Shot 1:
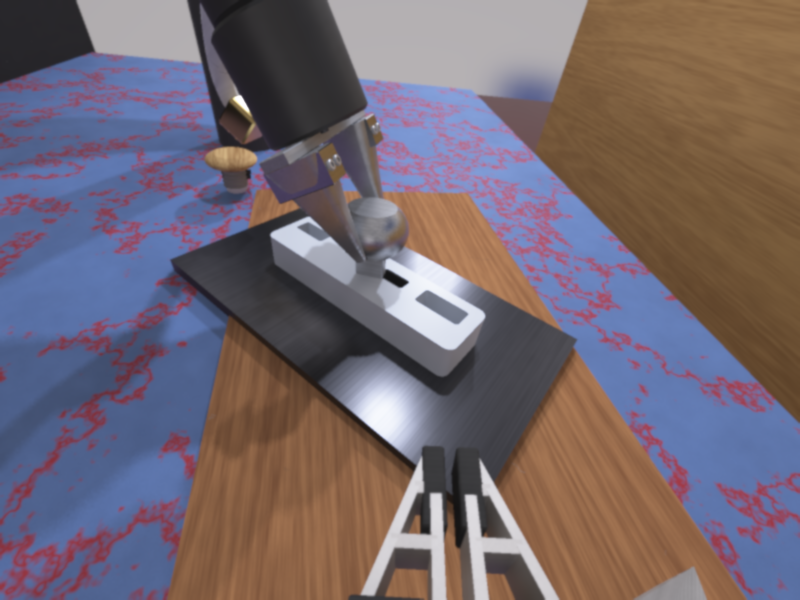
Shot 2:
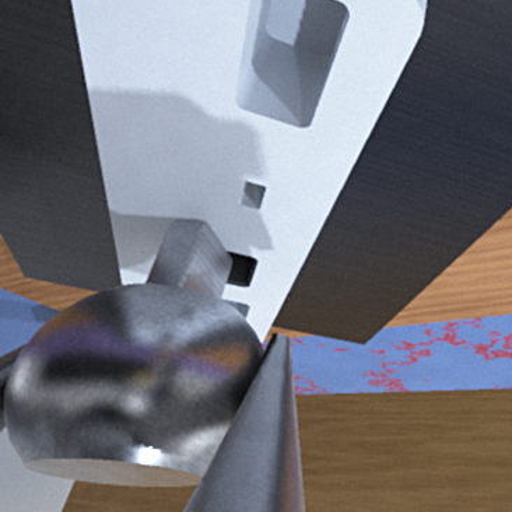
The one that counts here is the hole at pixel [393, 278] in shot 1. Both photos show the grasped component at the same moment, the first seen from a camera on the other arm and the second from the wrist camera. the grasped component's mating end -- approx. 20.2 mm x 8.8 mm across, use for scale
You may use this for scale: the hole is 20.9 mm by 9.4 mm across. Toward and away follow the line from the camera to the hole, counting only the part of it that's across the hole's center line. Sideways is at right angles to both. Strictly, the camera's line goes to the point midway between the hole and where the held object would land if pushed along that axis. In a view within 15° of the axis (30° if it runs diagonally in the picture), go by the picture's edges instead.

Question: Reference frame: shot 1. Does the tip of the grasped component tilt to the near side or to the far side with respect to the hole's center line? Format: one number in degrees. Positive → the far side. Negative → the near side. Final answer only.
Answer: -3

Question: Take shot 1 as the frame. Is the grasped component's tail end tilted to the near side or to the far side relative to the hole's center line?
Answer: Far side

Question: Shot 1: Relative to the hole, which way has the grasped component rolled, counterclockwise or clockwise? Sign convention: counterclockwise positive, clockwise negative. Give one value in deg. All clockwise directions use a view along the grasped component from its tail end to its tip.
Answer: +25

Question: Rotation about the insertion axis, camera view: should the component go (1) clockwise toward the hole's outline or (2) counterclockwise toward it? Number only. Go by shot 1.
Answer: 1

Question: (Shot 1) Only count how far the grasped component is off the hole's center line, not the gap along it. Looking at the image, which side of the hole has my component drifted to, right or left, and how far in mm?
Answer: Left, 16.9 mm

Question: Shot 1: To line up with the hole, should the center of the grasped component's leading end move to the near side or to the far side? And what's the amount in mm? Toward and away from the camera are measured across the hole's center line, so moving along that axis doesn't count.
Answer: 2.5 mm to the near side

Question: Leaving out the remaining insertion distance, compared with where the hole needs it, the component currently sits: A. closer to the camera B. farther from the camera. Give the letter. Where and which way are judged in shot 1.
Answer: B

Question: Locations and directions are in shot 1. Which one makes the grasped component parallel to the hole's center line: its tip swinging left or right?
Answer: Left

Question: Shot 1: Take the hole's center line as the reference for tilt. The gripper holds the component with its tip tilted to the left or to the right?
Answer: The tip is tilted to the right.
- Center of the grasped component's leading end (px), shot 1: (370, 273)
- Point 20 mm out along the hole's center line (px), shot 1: (396, 255)
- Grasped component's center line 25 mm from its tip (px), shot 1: (371, 242)
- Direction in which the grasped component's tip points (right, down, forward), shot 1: [-0.08, 0.78, 0.62]
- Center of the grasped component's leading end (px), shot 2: (204, 241)
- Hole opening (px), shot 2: (233, 269)
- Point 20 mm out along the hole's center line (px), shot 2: (208, 341)
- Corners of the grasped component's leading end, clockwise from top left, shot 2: (171, 220), (206, 220), (233, 260), (201, 260)
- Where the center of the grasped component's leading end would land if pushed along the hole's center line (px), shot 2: (205, 239)
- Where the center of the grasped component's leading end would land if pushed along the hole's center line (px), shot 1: (370, 273)

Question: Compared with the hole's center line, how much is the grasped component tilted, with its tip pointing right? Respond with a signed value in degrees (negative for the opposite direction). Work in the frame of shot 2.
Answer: -1

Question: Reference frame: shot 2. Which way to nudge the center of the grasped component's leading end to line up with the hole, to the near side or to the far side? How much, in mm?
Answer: 14.5 mm to the far side
